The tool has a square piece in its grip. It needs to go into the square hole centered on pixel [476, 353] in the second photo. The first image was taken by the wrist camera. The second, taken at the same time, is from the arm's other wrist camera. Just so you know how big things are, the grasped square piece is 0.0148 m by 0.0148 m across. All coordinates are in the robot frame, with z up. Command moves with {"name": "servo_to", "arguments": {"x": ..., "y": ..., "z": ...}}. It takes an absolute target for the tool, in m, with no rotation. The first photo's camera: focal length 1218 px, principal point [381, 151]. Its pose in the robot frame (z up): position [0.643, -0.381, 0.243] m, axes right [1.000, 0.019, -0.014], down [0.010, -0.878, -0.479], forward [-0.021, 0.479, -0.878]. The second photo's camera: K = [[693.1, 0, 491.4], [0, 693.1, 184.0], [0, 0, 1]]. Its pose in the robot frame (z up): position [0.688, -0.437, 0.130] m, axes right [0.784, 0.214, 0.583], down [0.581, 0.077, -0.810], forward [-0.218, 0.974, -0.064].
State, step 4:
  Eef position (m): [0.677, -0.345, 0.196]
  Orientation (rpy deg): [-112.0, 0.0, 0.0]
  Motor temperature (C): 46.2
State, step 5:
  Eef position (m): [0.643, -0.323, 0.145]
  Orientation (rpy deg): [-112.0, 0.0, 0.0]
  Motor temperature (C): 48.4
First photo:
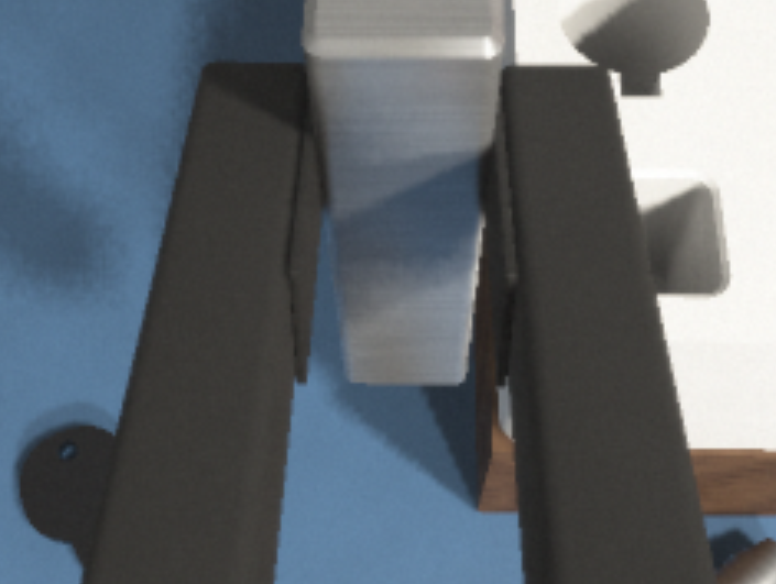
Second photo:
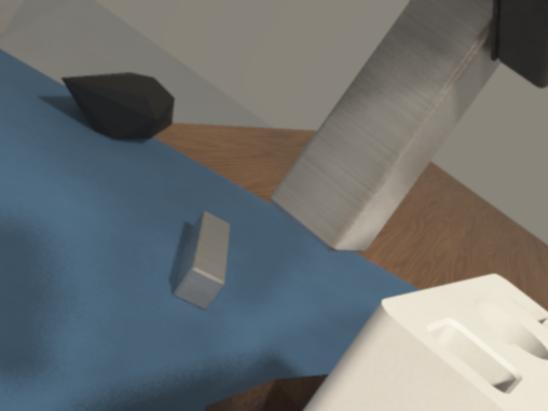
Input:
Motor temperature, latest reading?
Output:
48.4 C

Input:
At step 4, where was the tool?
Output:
[0.677, -0.345, 0.196]

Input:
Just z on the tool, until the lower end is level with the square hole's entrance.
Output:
{"name": "servo_to", "arguments": {"x": 0.643, "y": -0.323, "z": 0.141}}

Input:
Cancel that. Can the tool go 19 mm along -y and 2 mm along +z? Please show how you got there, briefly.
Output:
Now at [0.643, -0.323, 0.145]
Move by [0.000, -0.019, 0.002]
x: 0.643 + 0.000 = 0.643
y: -0.323 - 0.019 = -0.342
z: 0.145 + 0.002 = 0.147
=> {"name": "servo_to", "arguments": {"x": 0.643, "y": -0.342, "z": 0.147}}
